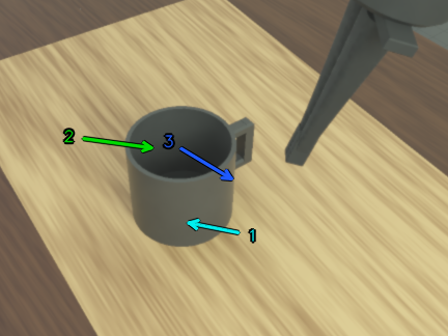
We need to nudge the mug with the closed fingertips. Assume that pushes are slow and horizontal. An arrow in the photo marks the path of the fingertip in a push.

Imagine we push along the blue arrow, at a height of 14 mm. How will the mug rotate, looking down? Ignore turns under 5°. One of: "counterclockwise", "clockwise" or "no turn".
clockwise
